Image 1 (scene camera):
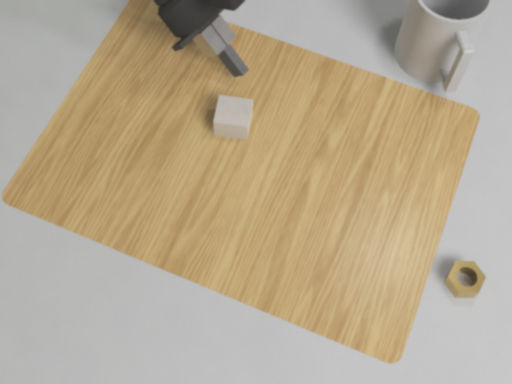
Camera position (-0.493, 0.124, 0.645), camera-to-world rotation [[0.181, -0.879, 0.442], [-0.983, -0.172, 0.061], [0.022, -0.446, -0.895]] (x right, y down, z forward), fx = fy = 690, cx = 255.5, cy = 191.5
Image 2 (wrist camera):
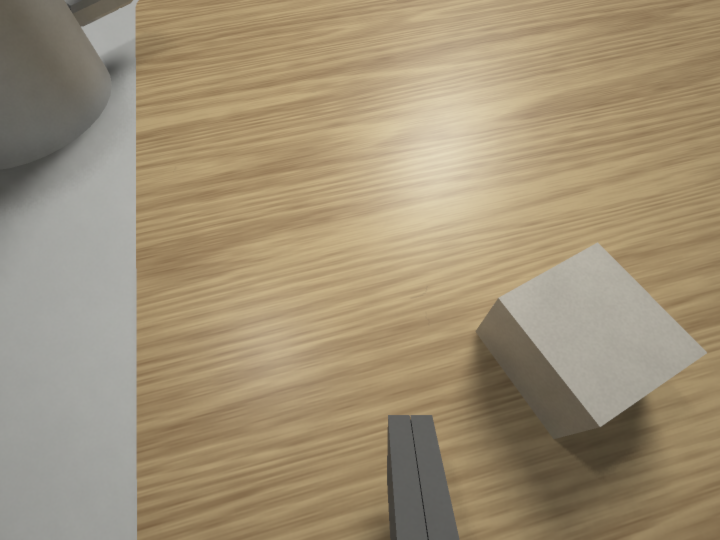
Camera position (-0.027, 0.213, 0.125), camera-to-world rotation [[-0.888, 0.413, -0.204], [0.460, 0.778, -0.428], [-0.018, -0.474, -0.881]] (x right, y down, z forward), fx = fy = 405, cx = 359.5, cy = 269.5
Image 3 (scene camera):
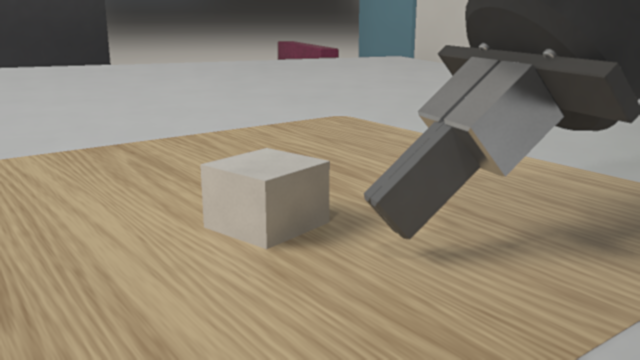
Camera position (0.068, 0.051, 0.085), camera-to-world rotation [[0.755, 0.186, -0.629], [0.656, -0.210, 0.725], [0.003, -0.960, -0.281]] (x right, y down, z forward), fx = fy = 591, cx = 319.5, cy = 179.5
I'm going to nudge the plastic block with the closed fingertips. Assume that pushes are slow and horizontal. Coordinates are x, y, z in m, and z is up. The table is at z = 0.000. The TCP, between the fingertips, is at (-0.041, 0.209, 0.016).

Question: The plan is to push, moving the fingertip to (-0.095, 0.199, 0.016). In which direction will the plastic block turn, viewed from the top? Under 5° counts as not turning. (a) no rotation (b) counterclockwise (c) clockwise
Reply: c

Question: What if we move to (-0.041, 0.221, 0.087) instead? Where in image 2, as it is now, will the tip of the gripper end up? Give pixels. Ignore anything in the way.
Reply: (561, 499)
